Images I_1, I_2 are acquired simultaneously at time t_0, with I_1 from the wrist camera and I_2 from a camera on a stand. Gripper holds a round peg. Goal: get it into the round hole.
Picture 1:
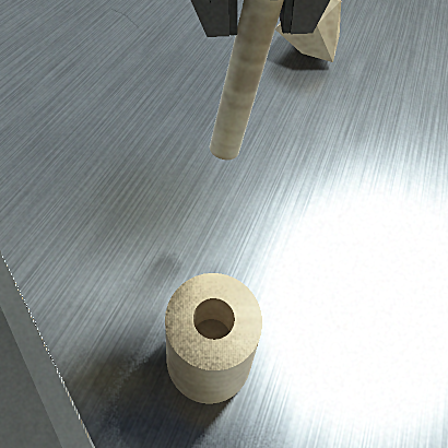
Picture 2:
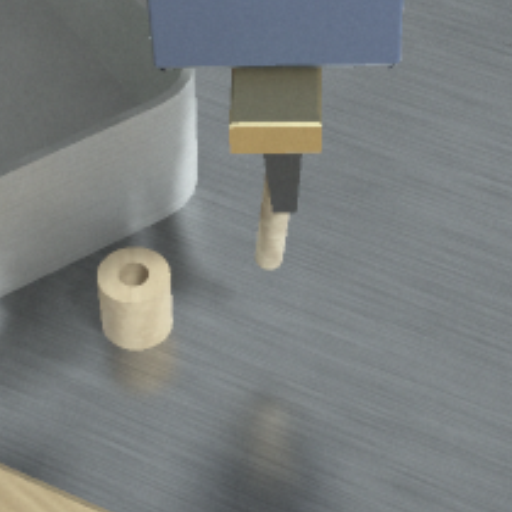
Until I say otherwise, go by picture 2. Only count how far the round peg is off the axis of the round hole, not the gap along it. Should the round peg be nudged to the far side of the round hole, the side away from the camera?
Yes

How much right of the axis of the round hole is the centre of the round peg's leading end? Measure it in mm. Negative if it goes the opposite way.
30

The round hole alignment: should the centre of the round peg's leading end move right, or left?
left

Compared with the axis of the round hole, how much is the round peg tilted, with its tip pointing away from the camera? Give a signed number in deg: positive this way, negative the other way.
7

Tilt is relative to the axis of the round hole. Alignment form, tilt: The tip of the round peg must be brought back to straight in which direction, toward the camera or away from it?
The tip must be brought back 7° toward the camera.

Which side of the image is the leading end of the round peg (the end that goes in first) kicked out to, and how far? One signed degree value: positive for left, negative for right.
3°

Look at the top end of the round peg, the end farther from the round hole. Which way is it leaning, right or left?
Right
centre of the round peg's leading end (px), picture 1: [224, 149]
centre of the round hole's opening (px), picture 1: [213, 318]
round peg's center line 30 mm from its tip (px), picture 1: [259, 15]
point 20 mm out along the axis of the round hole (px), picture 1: [221, 256]
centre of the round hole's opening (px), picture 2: [133, 274]
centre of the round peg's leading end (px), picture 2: [268, 258]
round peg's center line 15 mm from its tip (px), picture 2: [274, 217]
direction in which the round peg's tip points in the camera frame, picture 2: [-0.06, 0.51, 0.86]
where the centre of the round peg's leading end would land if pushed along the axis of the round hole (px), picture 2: [267, 284]
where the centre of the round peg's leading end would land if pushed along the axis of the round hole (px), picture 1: [221, 177]
